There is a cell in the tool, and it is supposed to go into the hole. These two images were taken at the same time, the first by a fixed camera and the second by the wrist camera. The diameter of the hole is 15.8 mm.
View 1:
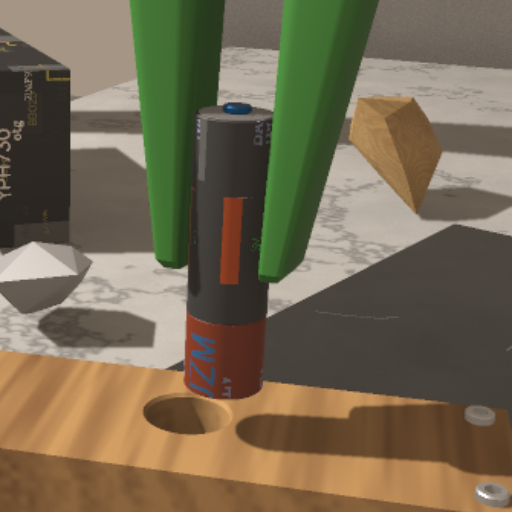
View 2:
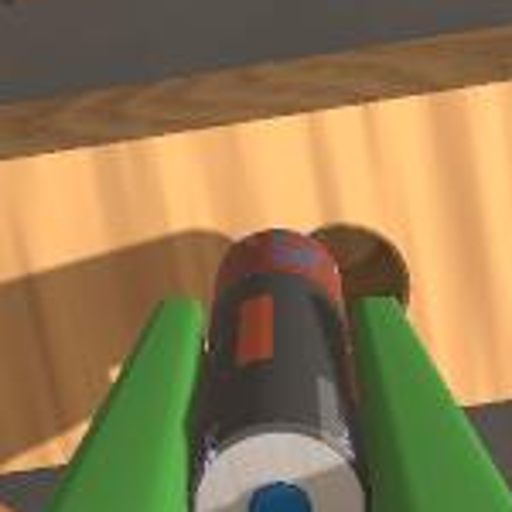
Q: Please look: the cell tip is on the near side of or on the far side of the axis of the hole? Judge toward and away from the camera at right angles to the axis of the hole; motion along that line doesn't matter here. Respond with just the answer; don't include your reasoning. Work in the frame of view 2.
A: Near side
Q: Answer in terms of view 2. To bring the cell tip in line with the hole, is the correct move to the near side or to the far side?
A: Far side
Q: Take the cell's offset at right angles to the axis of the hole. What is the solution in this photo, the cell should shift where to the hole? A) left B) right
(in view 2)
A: B
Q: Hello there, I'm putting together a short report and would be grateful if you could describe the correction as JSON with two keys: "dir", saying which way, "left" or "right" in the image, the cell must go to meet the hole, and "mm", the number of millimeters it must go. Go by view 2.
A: {"dir": "right", "mm": 7.3}
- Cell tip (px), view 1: (222, 384)
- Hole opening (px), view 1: (187, 412)
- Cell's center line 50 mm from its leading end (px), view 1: (236, 112)
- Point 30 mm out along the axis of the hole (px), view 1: (193, 263)
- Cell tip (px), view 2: (277, 287)
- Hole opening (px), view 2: (340, 289)
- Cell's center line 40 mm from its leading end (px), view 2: (279, 449)
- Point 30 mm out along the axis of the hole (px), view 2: (354, 389)
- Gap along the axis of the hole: 9.0 mm
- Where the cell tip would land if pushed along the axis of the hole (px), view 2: (277, 263)
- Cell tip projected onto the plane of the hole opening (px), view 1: (220, 428)
